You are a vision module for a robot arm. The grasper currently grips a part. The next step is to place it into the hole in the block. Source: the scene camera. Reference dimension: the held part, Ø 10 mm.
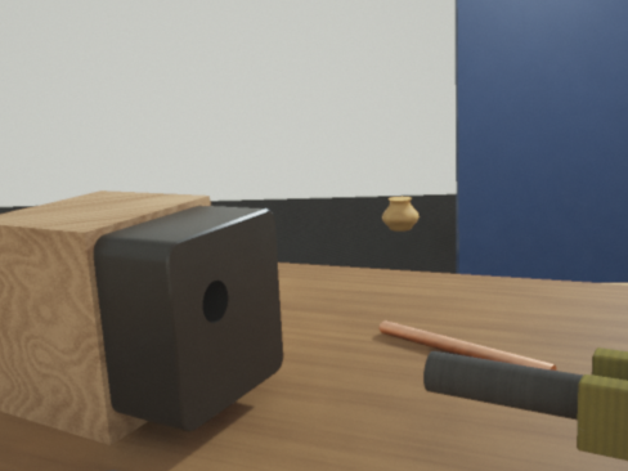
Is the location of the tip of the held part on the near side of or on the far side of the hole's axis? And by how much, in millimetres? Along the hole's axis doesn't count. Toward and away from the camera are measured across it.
Far side, 16.2 mm
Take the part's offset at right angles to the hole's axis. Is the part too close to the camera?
No.
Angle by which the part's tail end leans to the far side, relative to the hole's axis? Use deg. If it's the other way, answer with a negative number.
0
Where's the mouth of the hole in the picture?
(215, 301)
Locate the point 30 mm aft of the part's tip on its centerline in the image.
(560, 393)
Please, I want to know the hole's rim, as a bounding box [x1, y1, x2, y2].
[202, 280, 228, 323]
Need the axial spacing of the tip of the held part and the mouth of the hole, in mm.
56.2 mm
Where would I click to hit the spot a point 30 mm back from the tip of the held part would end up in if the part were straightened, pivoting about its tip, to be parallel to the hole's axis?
(560, 393)
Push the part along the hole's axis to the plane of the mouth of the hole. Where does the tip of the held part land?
(242, 338)
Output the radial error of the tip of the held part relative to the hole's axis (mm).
18.5 mm
